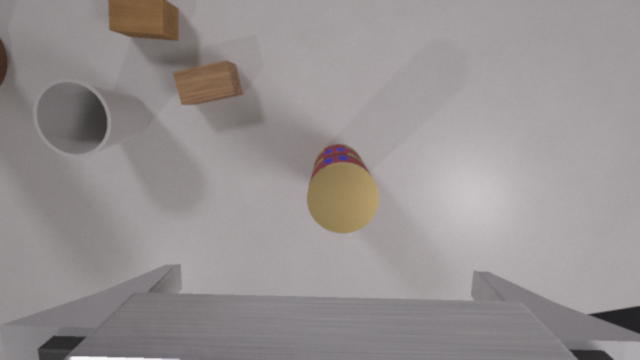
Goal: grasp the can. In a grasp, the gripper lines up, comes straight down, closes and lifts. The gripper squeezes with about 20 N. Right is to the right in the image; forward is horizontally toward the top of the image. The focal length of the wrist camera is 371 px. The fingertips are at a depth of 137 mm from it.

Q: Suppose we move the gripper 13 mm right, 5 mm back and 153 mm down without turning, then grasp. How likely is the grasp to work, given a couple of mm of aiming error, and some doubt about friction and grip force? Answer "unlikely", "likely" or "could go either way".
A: likely

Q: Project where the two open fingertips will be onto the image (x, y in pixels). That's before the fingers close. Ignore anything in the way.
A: (274, 193) and (413, 195)

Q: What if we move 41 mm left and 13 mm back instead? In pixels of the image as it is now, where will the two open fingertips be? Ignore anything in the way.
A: (77, 306) and (359, 313)

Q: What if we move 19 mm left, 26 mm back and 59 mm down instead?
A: (193, 270) and (391, 275)

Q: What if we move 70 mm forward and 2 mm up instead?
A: (163, 81) and (491, 85)

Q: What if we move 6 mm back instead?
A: (183, 291) and (470, 298)
